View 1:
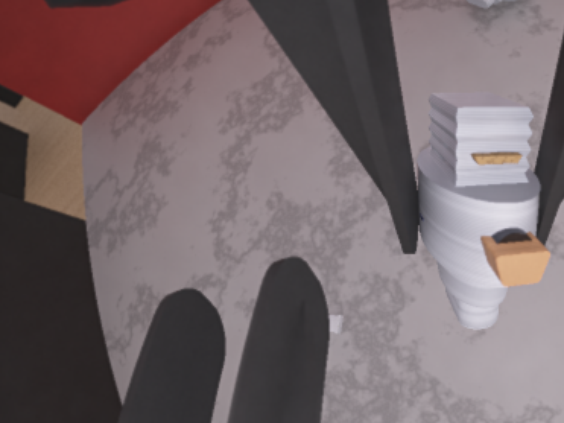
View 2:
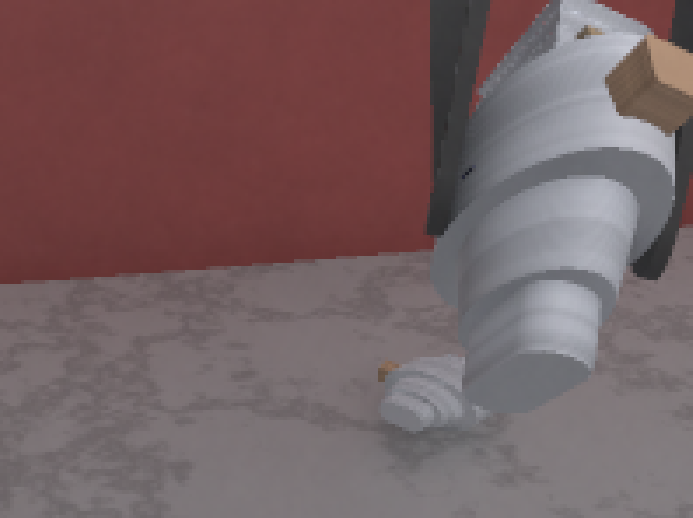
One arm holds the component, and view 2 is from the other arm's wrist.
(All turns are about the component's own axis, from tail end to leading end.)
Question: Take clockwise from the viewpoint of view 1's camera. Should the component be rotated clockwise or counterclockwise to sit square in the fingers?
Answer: Clockwise
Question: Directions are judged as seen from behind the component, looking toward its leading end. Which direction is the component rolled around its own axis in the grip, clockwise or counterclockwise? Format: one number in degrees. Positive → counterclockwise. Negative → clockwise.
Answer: 16.7
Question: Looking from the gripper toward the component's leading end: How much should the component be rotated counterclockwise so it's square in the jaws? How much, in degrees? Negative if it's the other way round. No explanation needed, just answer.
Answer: -16.7
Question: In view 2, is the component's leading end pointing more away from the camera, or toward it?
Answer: Toward
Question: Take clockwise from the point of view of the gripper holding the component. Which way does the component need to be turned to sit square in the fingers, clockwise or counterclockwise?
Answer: Clockwise
